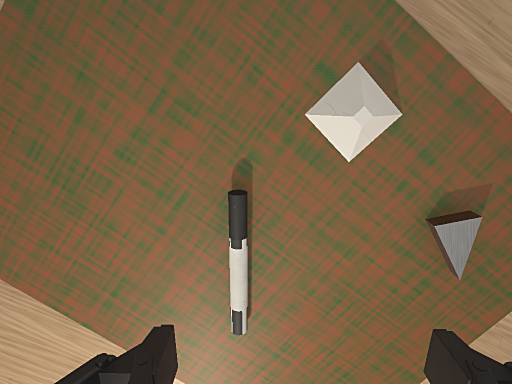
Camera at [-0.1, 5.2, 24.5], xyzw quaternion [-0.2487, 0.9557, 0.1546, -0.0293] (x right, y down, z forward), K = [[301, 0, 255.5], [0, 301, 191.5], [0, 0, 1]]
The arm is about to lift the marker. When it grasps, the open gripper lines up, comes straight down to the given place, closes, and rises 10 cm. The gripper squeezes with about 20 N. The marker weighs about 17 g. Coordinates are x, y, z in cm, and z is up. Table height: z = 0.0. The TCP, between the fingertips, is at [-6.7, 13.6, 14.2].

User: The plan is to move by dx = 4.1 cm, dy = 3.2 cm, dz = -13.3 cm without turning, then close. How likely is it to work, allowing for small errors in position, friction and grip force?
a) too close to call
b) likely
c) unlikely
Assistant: a
